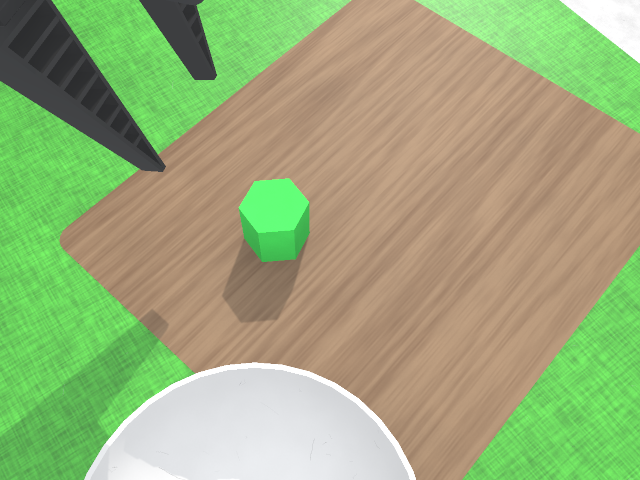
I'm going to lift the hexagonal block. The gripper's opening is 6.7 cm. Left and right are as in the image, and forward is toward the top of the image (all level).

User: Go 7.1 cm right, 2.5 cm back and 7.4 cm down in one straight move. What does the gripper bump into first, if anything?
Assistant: Nothing
